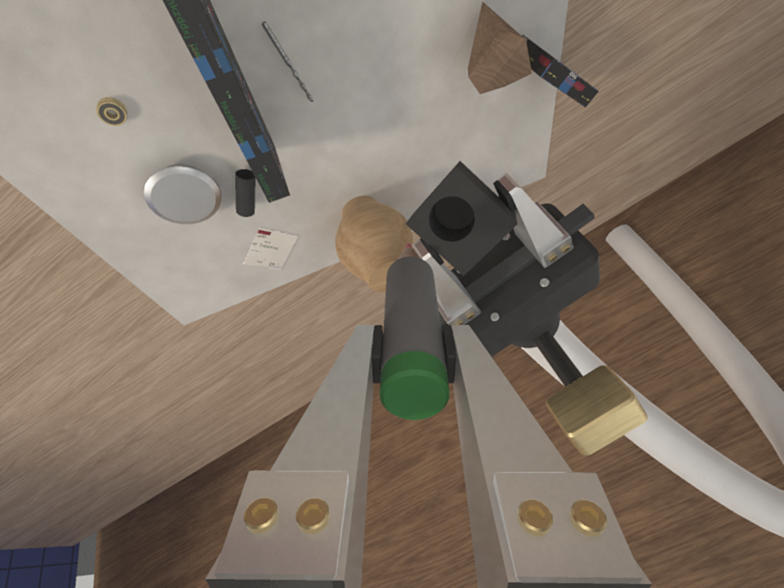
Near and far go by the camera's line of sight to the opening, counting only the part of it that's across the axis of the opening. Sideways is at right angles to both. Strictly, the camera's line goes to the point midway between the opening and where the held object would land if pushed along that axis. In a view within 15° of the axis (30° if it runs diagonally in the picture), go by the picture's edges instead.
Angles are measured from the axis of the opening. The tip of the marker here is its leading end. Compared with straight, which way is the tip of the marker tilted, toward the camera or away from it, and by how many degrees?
Toward the camera, 3°

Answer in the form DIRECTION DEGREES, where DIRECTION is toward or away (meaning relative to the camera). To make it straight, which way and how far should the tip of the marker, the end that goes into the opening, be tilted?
away 3

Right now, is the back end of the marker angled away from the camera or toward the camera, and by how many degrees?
Away from the camera, 3 degrees

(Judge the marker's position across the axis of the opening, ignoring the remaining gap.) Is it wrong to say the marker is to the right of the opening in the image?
Yes

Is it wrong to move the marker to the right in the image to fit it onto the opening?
No

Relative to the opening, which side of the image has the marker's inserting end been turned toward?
Left

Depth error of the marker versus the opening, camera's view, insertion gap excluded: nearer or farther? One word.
farther
